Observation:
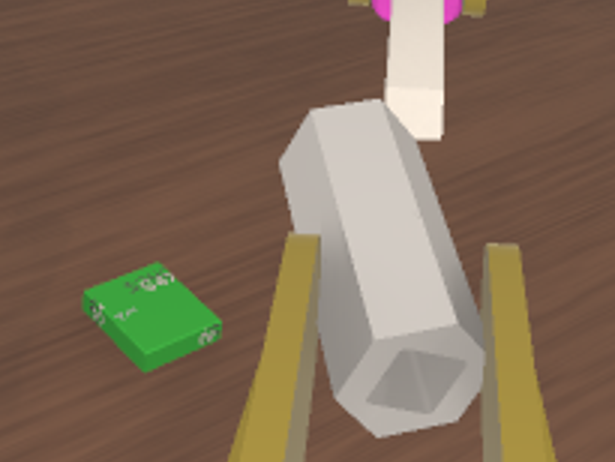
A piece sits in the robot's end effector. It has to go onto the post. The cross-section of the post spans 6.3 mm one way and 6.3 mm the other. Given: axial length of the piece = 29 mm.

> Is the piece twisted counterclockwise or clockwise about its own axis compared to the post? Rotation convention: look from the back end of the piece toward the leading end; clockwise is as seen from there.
clockwise
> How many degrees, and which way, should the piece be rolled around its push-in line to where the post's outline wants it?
26° counterclockwise.
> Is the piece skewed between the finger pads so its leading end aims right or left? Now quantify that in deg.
left, 15°
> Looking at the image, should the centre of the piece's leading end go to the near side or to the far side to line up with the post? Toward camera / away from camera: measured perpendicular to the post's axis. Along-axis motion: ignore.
far side
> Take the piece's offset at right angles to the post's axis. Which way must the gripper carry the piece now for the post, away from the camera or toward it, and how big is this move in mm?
Away from the camera, 2 mm.
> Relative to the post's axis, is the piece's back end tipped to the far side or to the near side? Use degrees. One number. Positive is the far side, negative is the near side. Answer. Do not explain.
8
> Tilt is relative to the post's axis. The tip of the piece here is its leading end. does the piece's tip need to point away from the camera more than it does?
yes
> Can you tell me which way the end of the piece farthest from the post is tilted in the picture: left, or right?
Right
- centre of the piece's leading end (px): (346, 148)
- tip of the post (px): (413, 113)
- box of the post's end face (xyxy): [383, 87, 444, 140]
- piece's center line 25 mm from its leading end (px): (405, 342)
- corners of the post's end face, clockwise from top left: (385, 87), (444, 89), (441, 140), (383, 137)
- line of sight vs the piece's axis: 44°
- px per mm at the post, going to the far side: 7.9
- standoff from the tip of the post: 0.010 m
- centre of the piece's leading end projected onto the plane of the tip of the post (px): (352, 97)
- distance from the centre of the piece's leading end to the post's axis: 0.007 m
